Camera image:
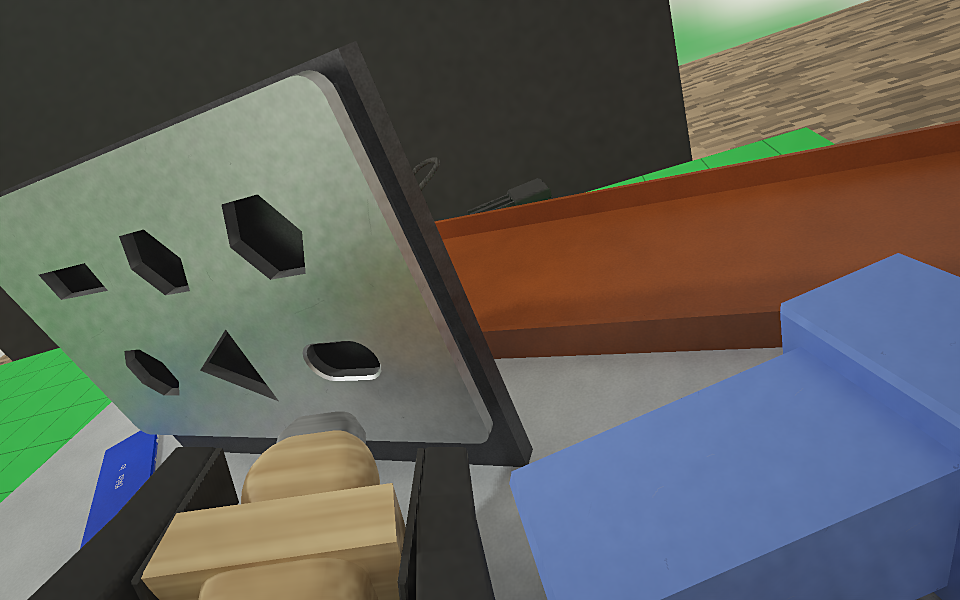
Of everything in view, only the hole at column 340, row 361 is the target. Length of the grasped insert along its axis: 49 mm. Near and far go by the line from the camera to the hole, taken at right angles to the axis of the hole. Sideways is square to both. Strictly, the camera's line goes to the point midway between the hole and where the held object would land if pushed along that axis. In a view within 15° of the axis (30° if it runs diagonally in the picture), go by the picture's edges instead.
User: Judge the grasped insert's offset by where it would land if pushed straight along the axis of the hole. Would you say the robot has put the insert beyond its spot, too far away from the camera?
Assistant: Yes
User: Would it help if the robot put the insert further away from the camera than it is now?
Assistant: No
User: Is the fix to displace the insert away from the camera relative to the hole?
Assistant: No
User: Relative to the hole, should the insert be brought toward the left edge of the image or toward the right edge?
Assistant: It should be brought toward the left edge.
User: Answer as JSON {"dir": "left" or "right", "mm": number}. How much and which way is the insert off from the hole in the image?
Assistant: {"dir": "right", "mm": 5.7}
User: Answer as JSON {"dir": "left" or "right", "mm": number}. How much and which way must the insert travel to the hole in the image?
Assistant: {"dir": "left", "mm": 5.7}
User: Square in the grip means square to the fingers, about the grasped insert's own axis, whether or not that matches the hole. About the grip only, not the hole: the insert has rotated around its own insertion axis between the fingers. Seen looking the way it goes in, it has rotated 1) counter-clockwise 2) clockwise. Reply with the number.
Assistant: 1
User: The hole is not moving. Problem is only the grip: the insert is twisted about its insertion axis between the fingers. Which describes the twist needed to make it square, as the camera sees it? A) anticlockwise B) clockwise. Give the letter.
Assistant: B
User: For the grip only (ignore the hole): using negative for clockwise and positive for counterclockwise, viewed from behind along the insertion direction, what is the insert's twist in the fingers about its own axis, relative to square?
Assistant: 4°
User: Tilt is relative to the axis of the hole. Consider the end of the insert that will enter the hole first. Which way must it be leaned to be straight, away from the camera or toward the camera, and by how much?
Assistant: Toward the camera, 16°
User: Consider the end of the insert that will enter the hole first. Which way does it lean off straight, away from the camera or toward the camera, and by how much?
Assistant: Away from the camera, 16°
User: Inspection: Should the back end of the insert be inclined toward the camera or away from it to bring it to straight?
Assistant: The back end should be inclined 16° away from the camera.
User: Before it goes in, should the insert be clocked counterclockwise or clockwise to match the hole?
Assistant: counterclockwise
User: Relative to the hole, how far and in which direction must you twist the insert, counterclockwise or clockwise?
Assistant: Twist it 16° counterclockwise.
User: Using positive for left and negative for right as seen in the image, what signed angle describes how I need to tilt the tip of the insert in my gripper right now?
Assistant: -19°
